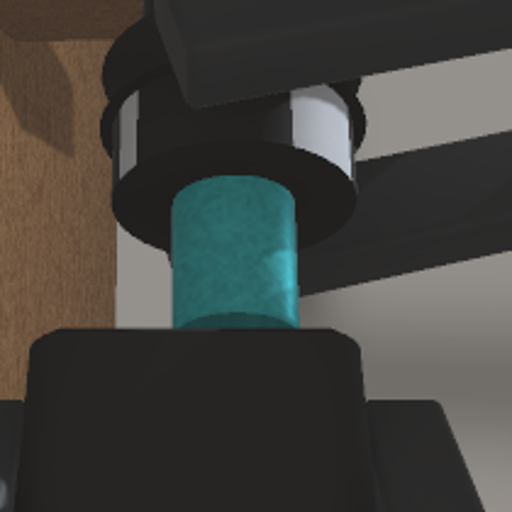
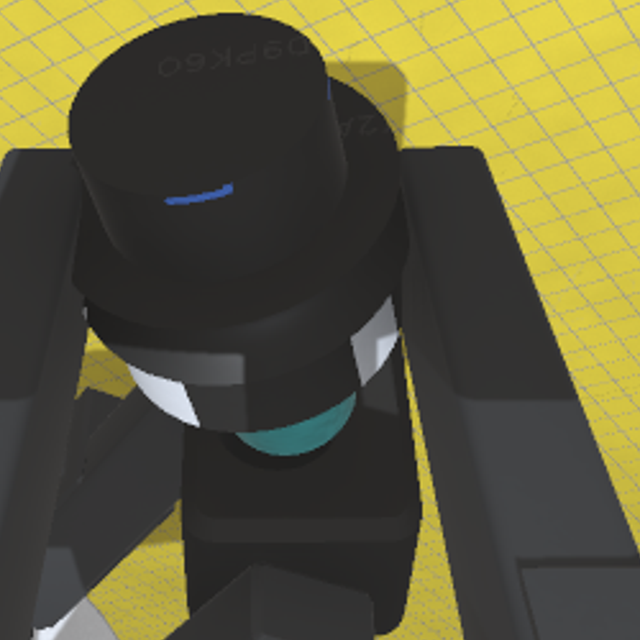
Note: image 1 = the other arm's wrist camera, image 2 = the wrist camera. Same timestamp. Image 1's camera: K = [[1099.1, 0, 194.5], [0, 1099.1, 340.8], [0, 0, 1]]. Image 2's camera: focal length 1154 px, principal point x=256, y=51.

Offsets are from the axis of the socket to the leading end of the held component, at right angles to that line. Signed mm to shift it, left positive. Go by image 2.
2.0 mm
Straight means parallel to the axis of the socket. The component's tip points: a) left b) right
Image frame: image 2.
b
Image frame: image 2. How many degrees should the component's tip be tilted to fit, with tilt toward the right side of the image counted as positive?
-12°
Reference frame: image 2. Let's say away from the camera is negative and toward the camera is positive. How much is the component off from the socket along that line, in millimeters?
+2.6 mm
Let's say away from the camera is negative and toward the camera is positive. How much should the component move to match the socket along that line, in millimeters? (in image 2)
-2.6 mm
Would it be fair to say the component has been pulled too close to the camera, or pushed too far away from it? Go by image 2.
pulled
